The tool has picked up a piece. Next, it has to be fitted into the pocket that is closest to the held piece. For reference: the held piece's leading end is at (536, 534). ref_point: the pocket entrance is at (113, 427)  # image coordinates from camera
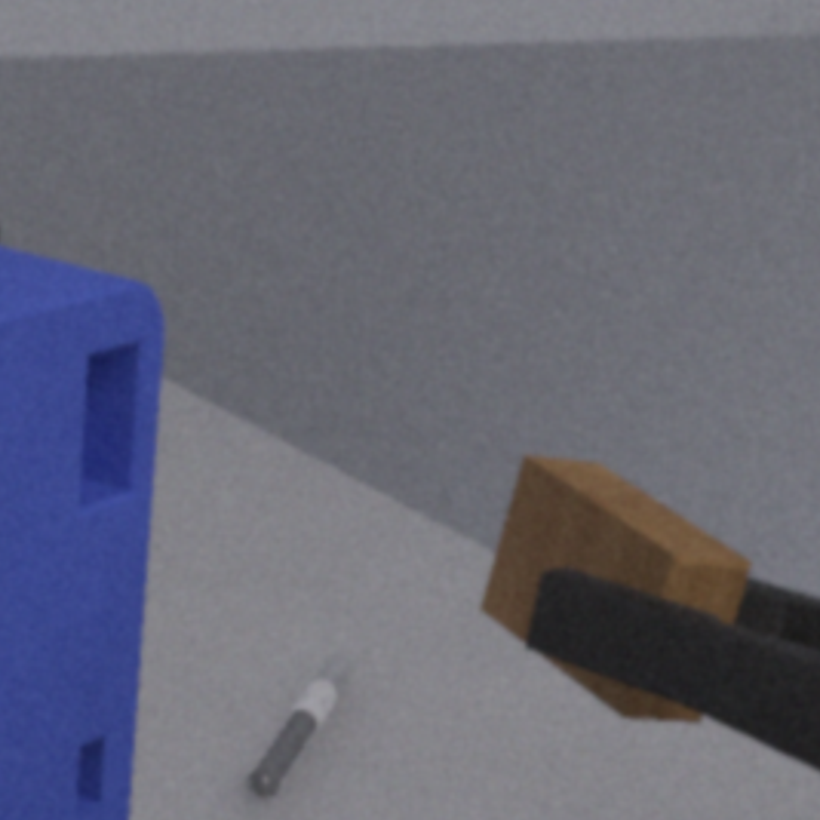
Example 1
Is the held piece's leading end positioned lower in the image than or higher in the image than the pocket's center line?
higher

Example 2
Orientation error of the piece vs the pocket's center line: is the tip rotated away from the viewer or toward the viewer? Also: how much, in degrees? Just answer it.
away, 27°

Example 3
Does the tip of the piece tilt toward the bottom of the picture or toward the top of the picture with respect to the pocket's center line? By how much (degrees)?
up, 12°

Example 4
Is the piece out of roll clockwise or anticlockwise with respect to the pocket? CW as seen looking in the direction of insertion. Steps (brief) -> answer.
Across its tip, its midline runs from (515, 605) to (557, 461)
Matched to the pocket, that would run from (524, 605) to (547, 461)
So it's rolled about 8° clockwise
=> clockwise

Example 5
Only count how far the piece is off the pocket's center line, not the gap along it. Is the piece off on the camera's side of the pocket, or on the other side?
the other side

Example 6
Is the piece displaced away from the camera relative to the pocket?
Yes

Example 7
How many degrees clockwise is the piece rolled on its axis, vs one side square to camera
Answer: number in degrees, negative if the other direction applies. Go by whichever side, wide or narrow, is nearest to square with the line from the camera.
-24
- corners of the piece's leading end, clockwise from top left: (524, 458), (589, 465), (547, 607), (482, 602)
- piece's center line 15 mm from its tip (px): (580, 565)
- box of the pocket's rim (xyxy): [81, 343, 144, 511]
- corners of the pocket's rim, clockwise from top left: (91, 358), (144, 343), (134, 493), (81, 511)
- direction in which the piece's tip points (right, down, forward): [-0.44, -0.45, 0.78]
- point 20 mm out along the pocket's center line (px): (199, 452)
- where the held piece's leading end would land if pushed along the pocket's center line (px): (132, 419)
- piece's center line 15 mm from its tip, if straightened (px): (611, 555)
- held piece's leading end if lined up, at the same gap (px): (518, 543)
